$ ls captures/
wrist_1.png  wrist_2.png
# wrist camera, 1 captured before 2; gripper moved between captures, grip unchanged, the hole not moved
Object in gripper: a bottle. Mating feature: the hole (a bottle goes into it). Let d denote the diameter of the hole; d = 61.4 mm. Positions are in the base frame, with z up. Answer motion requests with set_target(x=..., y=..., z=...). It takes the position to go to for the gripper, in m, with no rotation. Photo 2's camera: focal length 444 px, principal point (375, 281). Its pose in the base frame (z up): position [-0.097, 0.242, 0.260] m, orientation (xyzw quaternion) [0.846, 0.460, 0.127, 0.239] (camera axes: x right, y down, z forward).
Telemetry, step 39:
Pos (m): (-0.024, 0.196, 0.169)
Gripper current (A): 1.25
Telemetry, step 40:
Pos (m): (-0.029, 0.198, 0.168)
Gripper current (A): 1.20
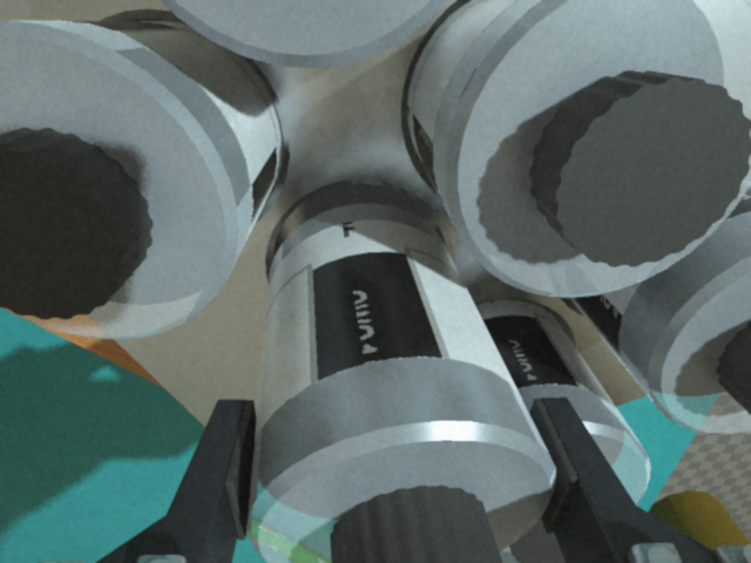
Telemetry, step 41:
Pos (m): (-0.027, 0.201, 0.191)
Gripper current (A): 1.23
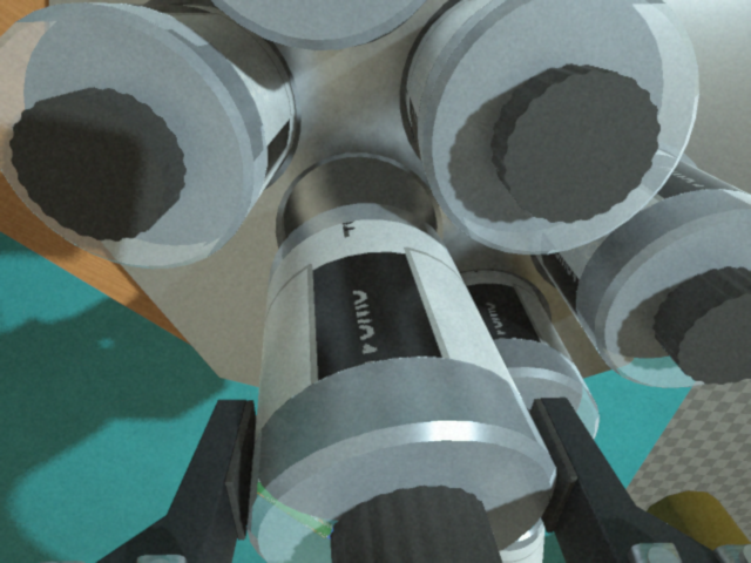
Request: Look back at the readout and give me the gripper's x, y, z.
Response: (-0.027, 0.201, 0.191)

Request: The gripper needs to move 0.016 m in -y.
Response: set_target(x=-0.027, y=0.185, z=0.191)

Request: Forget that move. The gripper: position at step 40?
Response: (-0.029, 0.198, 0.168)
